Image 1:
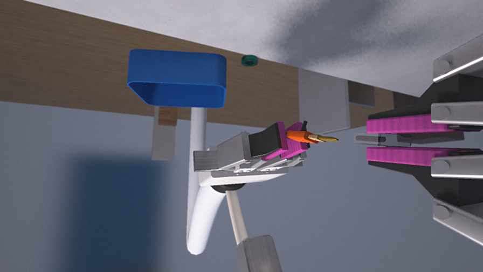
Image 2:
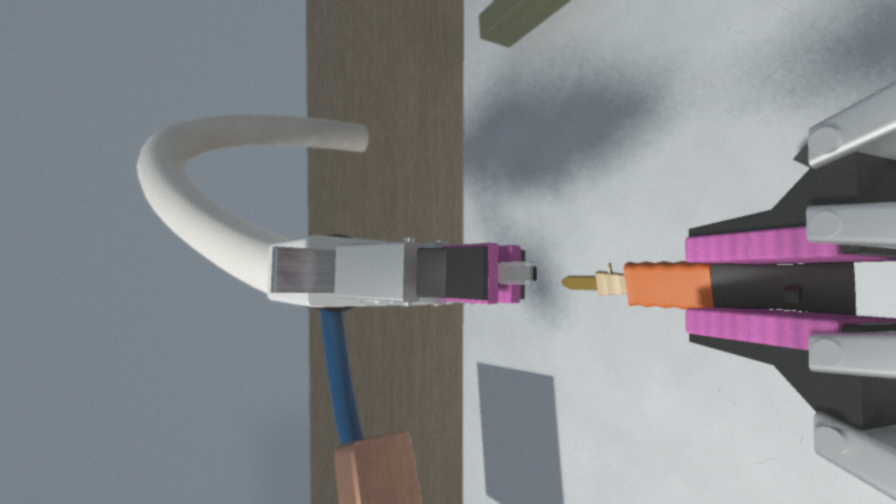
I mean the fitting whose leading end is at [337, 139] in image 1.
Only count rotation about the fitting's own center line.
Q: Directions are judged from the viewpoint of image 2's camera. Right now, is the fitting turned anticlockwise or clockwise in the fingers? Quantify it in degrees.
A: 17° anticlockwise
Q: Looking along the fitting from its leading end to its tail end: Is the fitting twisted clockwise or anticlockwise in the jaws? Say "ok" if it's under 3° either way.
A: clockwise
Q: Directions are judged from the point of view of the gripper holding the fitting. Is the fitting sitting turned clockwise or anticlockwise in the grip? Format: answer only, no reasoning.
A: anticlockwise
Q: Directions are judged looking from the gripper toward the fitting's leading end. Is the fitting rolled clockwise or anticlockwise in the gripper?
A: anticlockwise
